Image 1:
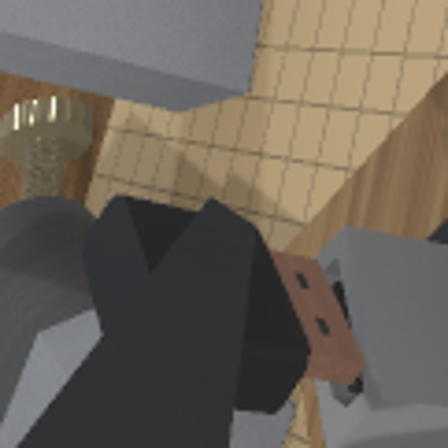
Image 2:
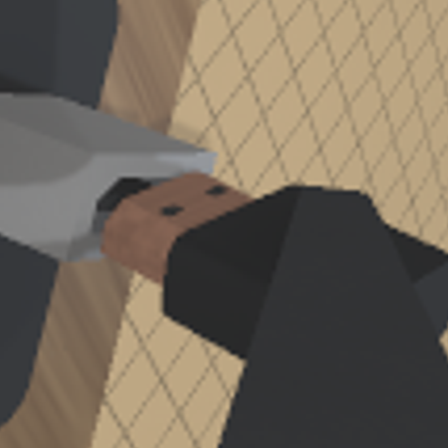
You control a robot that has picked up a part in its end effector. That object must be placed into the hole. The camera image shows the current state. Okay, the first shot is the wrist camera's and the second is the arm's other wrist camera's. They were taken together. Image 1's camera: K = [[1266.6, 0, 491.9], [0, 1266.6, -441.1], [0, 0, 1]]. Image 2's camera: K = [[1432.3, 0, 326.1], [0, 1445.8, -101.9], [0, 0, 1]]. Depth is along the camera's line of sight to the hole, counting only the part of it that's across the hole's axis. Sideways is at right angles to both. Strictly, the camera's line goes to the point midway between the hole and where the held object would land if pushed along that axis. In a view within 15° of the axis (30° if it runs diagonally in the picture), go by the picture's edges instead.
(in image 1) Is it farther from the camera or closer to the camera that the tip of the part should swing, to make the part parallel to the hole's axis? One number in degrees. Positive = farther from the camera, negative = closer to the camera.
-4

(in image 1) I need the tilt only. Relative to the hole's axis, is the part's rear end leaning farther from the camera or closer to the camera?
Closer

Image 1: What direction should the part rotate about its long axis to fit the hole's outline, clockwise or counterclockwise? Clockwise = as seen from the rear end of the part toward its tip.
Clockwise

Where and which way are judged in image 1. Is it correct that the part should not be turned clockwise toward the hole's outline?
No

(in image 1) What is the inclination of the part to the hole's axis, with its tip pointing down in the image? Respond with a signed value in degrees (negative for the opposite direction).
1

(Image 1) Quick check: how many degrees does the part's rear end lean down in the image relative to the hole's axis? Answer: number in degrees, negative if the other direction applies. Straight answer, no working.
-1

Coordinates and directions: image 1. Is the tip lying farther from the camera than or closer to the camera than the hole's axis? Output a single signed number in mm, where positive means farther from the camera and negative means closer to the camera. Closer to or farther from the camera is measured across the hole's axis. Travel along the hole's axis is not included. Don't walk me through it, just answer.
0.4
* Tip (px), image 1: (330, 326)
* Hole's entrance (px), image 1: (336, 334)
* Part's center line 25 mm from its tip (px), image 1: (134, 290)
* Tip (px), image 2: (156, 205)
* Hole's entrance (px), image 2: (146, 204)
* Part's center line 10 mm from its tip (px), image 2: (240, 249)
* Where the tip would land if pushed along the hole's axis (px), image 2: (151, 203)
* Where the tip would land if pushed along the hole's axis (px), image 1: (335, 327)
